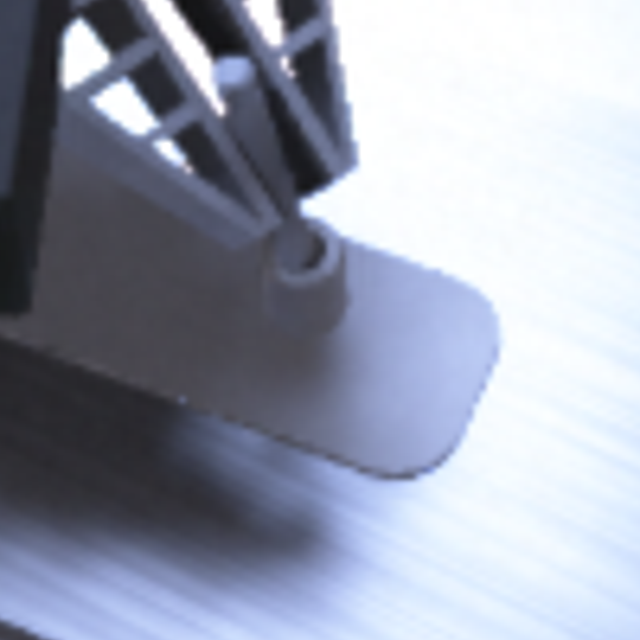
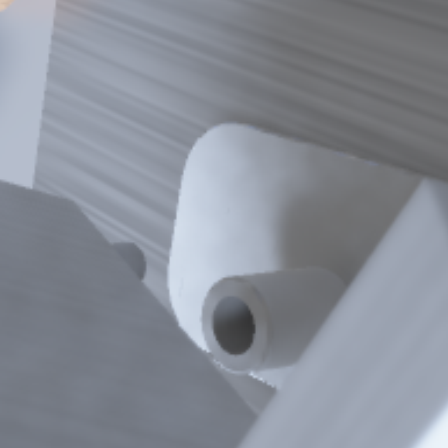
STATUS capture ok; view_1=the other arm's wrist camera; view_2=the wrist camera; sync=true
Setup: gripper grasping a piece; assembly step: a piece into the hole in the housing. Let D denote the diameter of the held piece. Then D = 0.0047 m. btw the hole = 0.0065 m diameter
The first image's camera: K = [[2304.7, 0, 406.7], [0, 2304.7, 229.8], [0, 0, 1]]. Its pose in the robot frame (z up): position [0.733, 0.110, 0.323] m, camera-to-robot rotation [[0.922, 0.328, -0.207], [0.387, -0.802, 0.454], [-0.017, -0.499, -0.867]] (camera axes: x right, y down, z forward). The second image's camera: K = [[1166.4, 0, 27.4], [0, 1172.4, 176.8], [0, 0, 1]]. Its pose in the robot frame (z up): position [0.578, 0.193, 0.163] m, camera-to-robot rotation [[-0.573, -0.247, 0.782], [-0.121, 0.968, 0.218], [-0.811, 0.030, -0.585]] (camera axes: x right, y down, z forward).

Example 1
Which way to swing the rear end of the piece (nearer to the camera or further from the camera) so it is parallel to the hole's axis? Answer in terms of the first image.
nearer
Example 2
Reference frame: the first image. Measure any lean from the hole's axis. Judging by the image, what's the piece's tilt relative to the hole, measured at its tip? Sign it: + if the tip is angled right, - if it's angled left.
8°
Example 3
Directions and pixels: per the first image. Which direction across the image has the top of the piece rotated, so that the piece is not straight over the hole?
Left
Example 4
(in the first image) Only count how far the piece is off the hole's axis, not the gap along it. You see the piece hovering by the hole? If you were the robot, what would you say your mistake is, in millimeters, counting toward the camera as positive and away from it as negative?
+7.8 mm
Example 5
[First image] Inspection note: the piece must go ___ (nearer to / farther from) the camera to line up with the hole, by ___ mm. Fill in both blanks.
Farther from, 7.8 mm
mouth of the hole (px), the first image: (300, 249)
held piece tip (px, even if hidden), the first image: (297, 253)
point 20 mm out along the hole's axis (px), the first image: (291, 166)
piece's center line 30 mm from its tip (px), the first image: (242, 104)
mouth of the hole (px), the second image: (233, 325)
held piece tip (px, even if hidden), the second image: (132, 263)
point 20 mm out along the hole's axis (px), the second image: (91, 346)
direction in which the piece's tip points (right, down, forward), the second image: [0.71, -0.07, 0.70]
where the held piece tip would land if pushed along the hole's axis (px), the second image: (220, 254)
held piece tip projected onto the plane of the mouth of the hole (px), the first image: (303, 304)
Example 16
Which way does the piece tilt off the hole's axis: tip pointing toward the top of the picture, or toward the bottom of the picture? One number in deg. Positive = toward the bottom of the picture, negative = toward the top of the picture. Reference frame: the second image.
-4
